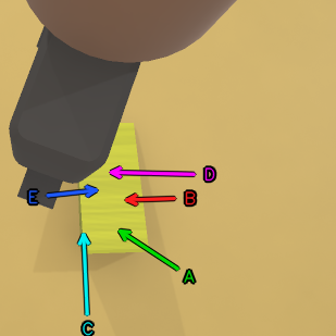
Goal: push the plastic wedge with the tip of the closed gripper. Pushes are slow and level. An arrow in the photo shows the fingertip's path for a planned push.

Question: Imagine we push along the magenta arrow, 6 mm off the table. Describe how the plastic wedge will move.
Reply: It slides, and turns counterclockwise by about 30° (seen from above).
